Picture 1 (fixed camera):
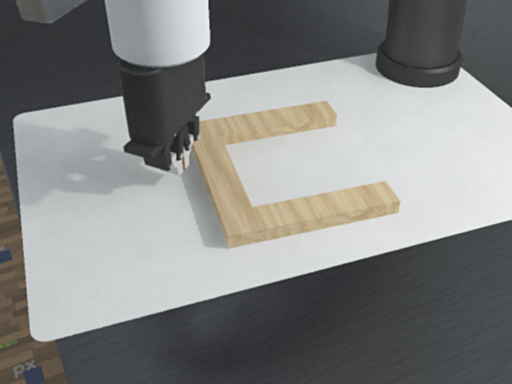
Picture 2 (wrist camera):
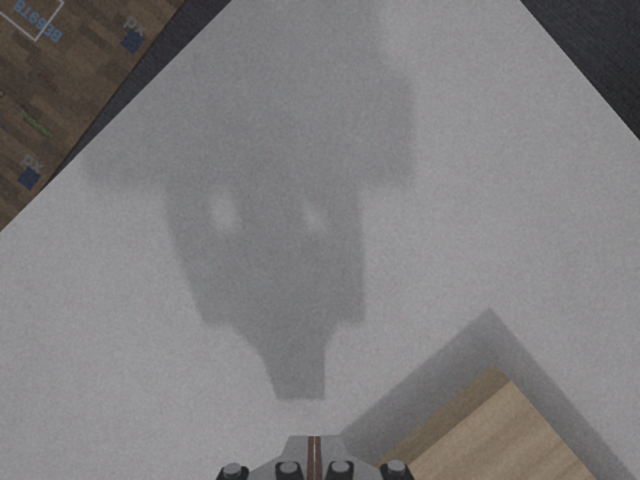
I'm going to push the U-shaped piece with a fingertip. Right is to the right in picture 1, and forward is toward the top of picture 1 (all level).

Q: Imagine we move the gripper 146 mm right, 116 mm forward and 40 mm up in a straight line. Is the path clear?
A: Yes.
